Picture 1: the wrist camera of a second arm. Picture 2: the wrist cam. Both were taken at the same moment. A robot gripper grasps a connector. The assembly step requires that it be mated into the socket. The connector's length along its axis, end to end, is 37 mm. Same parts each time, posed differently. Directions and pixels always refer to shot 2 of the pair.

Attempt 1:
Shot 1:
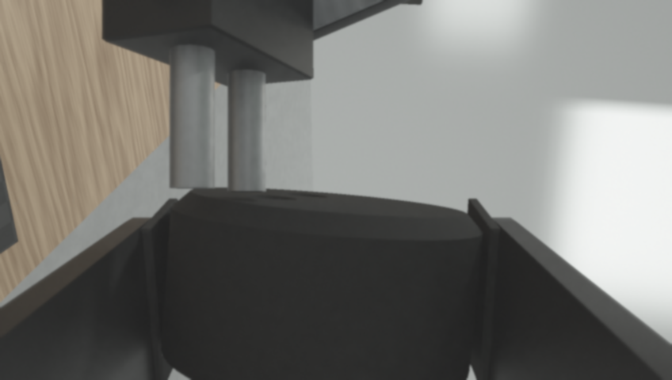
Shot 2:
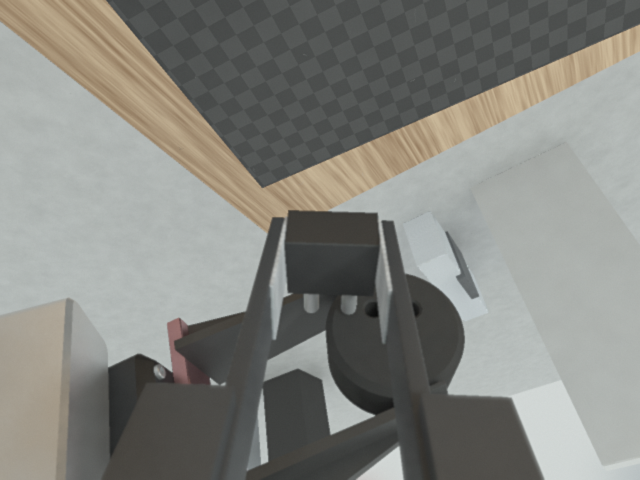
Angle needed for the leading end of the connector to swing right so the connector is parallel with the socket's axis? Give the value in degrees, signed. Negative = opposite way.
2

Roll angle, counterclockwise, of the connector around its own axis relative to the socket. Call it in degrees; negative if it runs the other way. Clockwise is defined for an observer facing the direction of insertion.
0

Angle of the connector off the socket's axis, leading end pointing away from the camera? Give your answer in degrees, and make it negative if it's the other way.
-7
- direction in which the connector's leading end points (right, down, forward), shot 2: [0.00, 0.70, 0.72]

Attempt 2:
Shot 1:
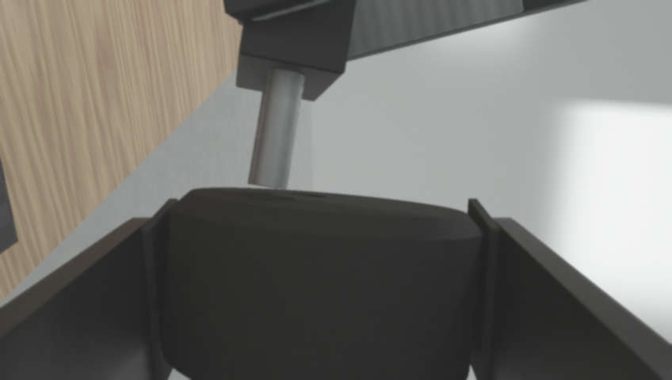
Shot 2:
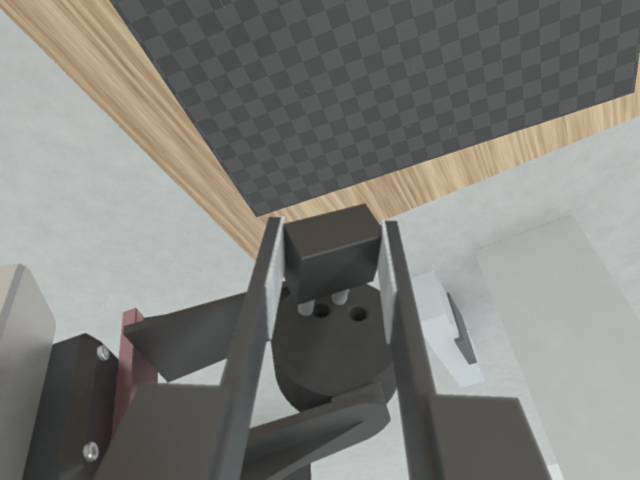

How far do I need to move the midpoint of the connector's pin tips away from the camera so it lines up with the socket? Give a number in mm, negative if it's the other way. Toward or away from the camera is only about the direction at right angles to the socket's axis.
-1

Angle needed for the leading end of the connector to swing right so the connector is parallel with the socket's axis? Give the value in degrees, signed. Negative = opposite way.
5

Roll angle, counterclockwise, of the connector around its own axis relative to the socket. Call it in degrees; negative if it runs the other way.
30

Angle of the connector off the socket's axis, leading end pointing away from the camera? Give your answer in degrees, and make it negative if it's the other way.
3
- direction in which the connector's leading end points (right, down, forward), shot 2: [-0.09, 0.65, 0.75]

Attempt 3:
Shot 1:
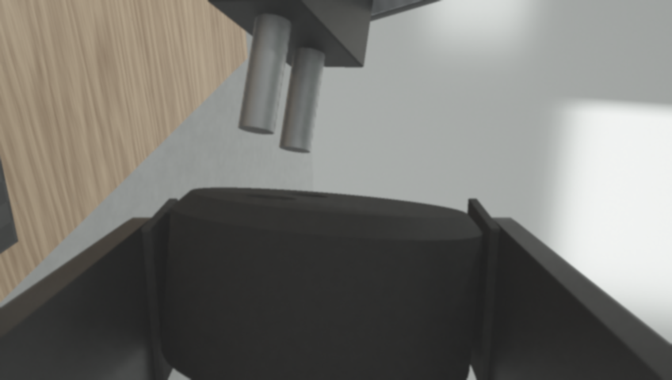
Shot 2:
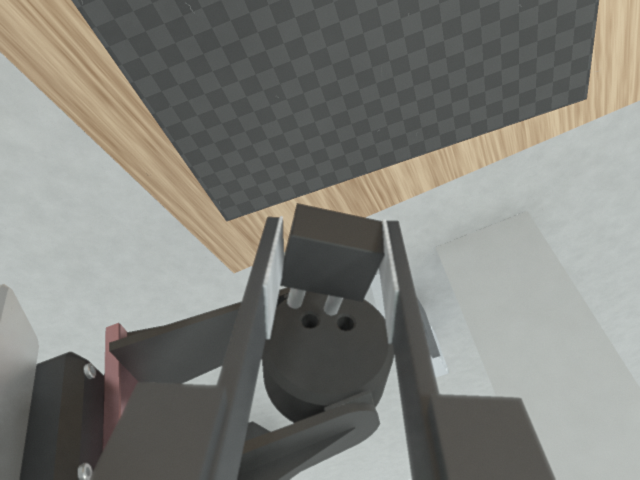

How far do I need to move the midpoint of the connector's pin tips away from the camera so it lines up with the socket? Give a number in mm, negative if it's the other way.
0

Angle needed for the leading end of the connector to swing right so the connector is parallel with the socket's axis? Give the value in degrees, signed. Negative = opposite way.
9

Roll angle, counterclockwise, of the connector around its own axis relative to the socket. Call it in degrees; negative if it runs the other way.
-2
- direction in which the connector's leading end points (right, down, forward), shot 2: [-0.21, 0.67, 0.71]

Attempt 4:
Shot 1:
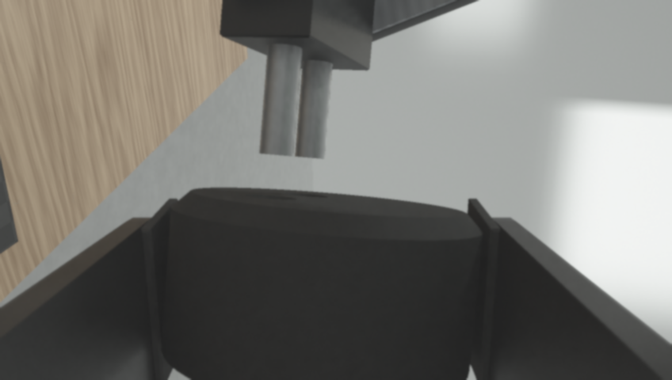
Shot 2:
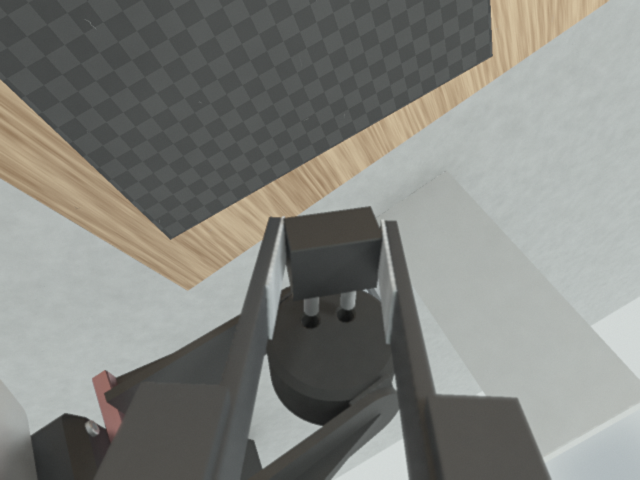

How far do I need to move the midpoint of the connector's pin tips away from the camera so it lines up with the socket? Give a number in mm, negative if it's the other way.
0

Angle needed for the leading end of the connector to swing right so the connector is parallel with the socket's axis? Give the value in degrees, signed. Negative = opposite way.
0

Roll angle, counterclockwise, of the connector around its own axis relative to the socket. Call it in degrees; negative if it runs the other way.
0

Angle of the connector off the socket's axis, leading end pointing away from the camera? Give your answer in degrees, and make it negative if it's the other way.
0
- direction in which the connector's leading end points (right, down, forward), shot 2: [-0.01, 0.69, 0.73]
